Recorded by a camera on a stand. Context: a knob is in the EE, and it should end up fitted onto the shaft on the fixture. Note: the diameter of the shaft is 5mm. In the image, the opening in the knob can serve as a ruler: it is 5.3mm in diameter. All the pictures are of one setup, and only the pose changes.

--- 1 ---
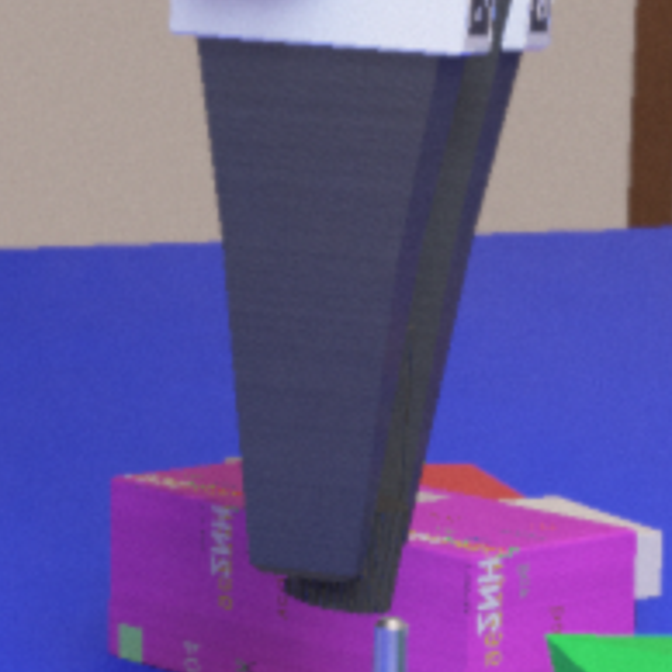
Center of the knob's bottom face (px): (336, 599)
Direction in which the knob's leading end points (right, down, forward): [-0.18, 0.96, 0.22]

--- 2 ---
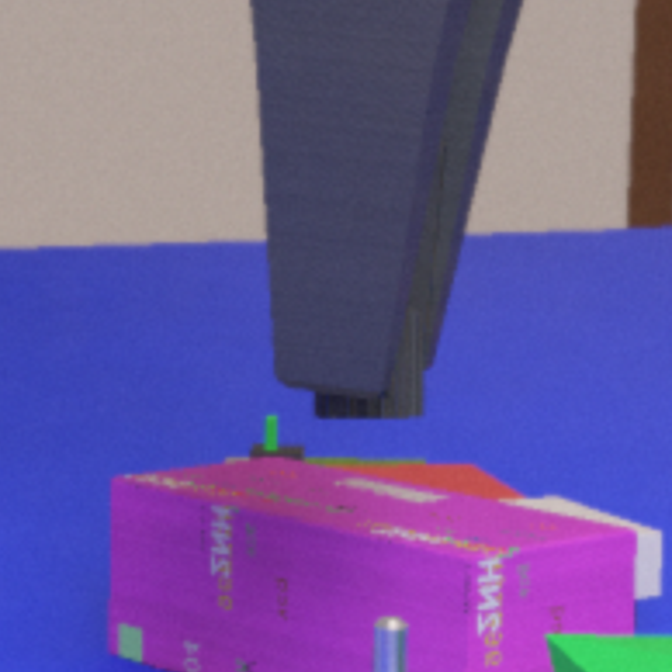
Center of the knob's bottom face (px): (368, 416)
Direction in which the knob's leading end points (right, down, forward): [0.01, 1.00, 0.10]

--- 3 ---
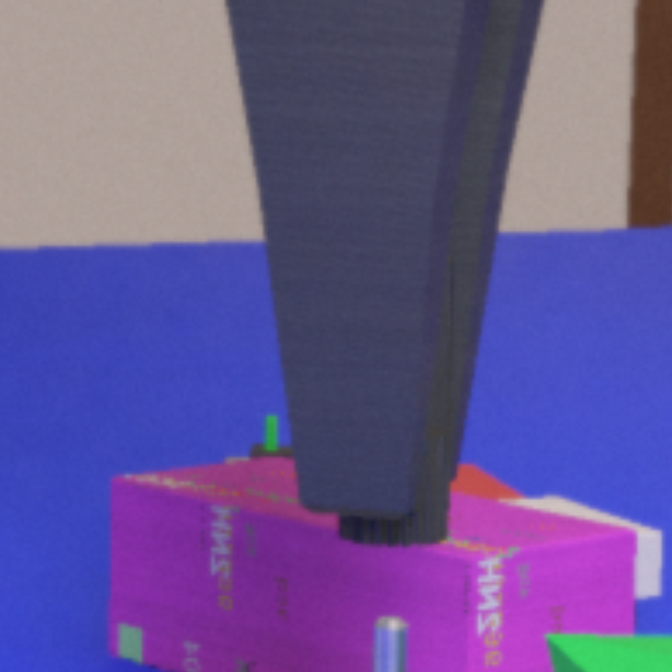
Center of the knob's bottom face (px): (393, 536)
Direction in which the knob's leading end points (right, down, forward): [-0.01, 0.98, 0.20]

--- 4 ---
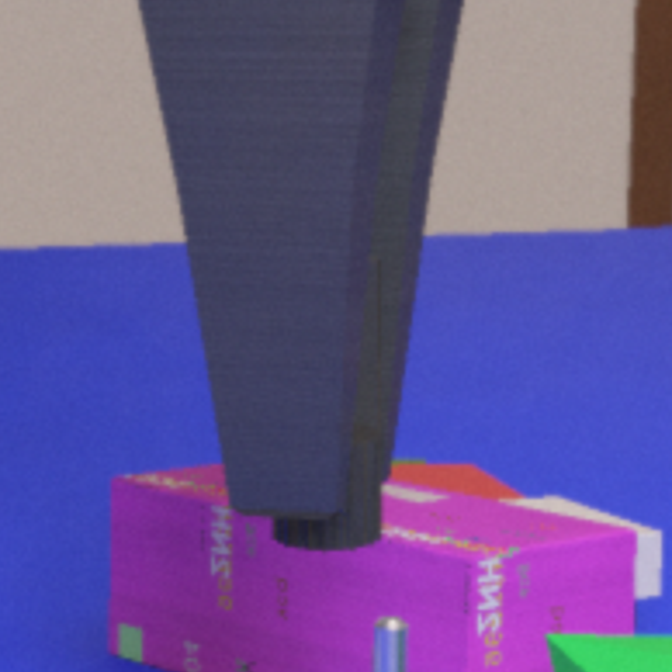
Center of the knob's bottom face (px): (326, 536)
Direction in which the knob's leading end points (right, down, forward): [0.01, 0.96, 0.29]
